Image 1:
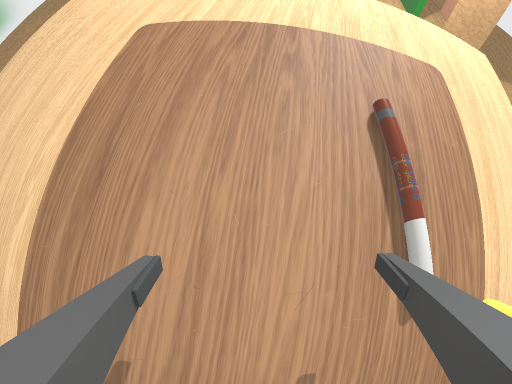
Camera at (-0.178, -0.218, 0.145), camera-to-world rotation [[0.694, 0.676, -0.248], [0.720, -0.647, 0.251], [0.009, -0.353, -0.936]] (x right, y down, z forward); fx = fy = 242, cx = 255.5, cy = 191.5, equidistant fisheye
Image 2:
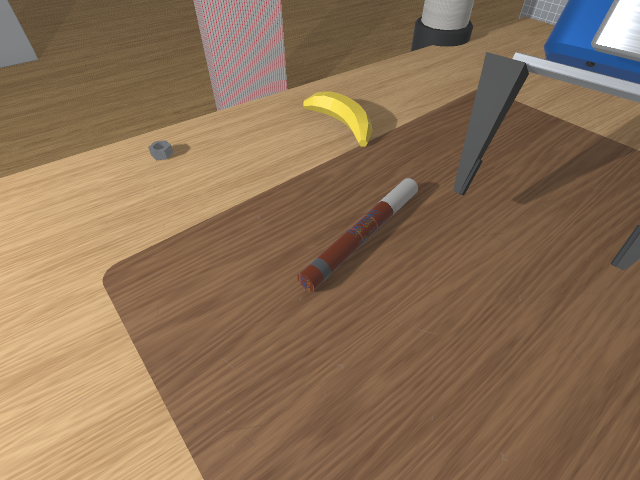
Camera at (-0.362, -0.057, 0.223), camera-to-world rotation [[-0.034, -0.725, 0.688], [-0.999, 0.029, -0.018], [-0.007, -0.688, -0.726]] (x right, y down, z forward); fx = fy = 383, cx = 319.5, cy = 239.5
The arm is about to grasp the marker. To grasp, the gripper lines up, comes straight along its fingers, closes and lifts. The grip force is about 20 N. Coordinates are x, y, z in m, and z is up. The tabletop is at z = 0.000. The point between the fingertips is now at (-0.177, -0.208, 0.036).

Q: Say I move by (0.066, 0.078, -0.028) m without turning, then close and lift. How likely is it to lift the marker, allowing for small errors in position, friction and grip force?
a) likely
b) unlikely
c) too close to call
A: a
